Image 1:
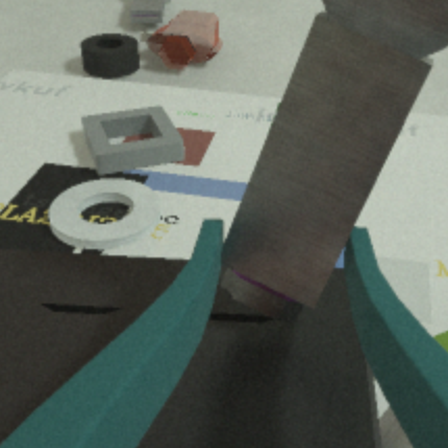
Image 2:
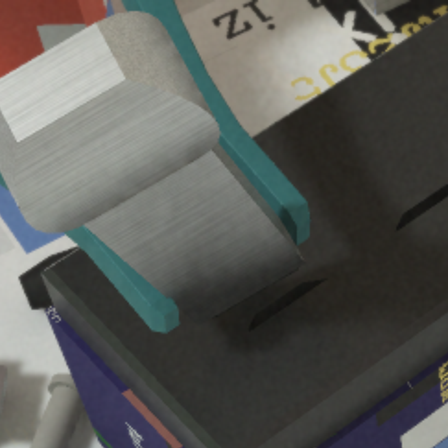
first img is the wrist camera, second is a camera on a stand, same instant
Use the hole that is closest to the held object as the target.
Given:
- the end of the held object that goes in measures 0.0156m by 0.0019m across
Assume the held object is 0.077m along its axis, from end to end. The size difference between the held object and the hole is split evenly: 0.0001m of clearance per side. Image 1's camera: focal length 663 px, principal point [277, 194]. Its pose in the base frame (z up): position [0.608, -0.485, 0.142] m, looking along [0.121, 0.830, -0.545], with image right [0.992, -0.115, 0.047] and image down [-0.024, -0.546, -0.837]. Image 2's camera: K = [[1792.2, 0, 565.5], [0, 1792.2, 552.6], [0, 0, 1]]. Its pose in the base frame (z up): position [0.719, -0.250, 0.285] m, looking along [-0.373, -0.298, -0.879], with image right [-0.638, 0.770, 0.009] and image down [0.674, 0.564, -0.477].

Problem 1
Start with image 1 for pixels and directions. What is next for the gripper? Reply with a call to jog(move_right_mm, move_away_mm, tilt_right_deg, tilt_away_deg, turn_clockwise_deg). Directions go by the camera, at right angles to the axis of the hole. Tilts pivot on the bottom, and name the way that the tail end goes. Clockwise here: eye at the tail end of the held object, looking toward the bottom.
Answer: jog(-3.2, 2.0, -19, -8, -14)
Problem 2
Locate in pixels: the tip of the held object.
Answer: [255, 307]
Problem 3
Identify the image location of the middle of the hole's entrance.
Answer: [238, 318]
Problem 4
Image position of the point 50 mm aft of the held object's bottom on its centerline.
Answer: [368, 53]
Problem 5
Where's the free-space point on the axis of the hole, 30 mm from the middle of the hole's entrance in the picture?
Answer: [241, 184]
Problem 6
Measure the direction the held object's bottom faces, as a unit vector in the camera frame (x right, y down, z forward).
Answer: [-0.36, 0.85, 0.38]
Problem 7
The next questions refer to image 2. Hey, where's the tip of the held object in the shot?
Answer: [254, 288]
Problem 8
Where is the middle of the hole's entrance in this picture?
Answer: [282, 302]
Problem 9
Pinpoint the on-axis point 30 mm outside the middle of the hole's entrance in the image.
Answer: [255, 177]
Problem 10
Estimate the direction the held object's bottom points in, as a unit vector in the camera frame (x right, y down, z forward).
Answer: [0.12, 0.16, 0.98]
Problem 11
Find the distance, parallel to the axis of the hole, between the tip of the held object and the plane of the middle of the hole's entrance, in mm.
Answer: 4.7 mm
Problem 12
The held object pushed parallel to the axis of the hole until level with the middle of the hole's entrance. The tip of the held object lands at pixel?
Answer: [259, 306]
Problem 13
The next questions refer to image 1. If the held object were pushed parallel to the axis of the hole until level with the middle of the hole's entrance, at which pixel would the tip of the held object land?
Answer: [255, 325]
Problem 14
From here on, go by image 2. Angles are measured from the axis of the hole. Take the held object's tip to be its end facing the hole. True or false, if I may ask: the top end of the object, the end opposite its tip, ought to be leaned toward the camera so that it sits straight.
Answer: False
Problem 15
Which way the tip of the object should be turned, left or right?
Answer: It should be turned to the left.
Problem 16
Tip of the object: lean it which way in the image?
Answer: Left
